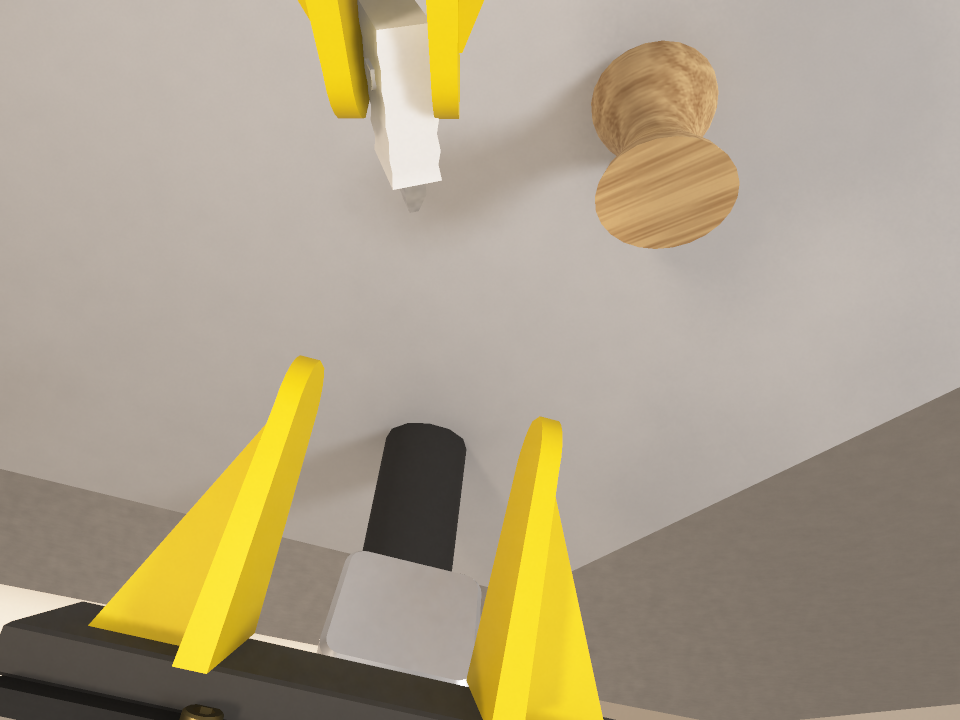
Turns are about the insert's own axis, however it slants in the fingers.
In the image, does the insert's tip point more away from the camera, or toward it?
Away

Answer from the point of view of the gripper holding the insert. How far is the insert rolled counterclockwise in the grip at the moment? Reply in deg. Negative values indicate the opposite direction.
19

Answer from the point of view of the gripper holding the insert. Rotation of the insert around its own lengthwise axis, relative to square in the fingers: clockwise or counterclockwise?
Counterclockwise
